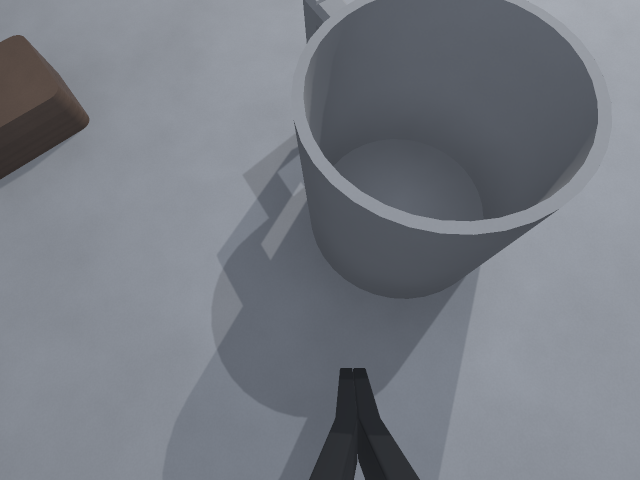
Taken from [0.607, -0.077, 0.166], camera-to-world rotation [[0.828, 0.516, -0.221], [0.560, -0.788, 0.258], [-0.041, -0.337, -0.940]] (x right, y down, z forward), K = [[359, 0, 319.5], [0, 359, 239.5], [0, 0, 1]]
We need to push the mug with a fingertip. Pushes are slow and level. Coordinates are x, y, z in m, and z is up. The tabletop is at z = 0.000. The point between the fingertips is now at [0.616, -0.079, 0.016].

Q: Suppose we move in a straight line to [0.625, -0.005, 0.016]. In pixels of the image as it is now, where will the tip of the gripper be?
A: [461, 247]

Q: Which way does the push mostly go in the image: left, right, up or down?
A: up

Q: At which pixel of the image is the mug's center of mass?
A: [403, 166]

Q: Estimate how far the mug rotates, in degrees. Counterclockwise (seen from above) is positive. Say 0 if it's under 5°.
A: 26

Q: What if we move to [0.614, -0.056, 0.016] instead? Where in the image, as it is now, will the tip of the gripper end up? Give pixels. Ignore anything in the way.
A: [379, 334]

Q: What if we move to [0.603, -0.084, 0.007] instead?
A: [318, 378]

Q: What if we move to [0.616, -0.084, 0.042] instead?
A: [347, 406]
